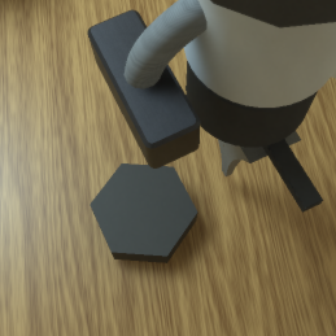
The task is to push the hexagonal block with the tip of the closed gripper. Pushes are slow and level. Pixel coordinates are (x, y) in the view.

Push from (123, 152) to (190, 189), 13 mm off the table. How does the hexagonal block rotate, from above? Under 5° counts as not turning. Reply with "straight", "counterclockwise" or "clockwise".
clockwise
